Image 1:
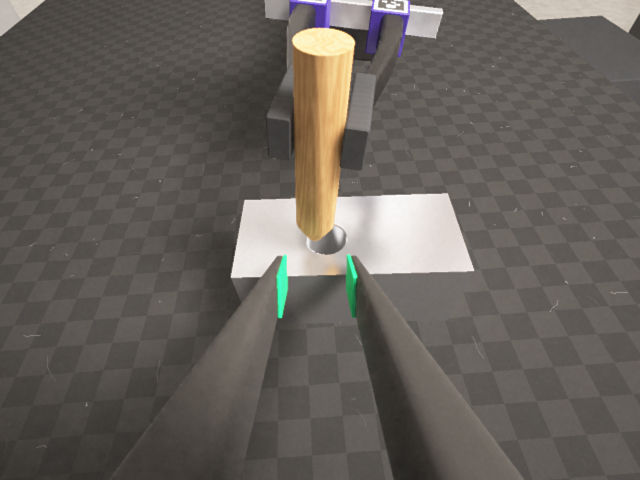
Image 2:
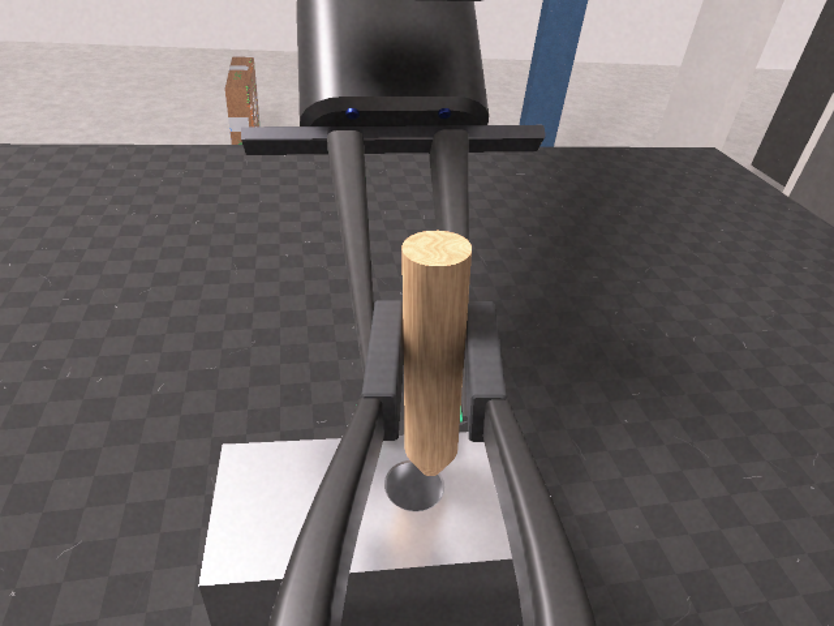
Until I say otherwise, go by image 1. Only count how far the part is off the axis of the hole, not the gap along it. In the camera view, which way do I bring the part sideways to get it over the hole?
To the right
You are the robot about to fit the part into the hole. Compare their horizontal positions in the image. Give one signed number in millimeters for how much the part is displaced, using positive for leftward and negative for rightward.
+5.1 mm
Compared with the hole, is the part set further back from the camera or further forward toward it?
Further forward
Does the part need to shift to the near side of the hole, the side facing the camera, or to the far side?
far
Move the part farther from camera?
Yes
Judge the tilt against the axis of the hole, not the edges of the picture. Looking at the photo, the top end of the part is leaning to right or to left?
right
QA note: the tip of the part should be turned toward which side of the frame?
Right
